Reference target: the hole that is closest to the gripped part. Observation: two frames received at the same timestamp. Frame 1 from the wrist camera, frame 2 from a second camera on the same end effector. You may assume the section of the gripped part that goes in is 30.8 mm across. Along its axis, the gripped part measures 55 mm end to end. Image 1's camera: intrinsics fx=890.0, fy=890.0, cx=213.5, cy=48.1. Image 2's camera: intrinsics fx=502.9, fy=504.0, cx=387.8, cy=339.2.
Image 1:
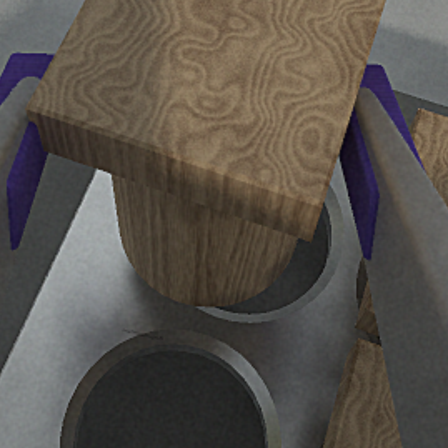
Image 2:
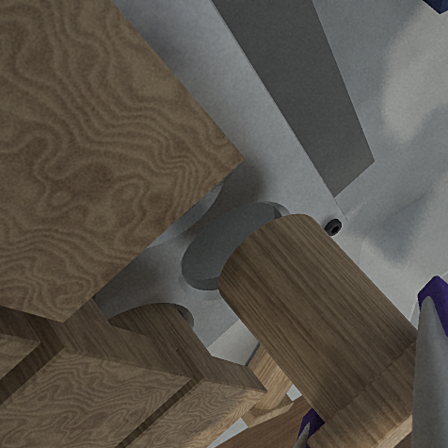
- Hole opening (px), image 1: [247, 224]
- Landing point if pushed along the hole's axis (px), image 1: [207, 241]
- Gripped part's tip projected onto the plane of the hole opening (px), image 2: [246, 231]
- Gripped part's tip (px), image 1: [209, 218]
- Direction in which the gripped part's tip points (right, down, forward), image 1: [-0.03, 0.56, 0.83]

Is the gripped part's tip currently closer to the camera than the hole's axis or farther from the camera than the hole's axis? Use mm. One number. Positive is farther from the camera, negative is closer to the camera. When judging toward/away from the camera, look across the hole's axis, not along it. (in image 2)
-6.2

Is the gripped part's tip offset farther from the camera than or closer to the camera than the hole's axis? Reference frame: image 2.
Closer
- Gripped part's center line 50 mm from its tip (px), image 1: [220, 55]
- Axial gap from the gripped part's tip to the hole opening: 11.3 mm
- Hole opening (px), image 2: [239, 253]
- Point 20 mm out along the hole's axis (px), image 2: [282, 305]

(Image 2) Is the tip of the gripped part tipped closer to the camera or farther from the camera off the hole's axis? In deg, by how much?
Closer, 2°

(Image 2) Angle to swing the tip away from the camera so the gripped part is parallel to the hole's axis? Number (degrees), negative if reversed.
2
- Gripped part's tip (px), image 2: [271, 261]
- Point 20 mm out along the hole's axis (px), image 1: [255, 180]
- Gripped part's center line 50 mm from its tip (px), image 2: [399, 407]

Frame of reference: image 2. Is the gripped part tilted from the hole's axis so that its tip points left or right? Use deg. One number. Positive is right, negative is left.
-1
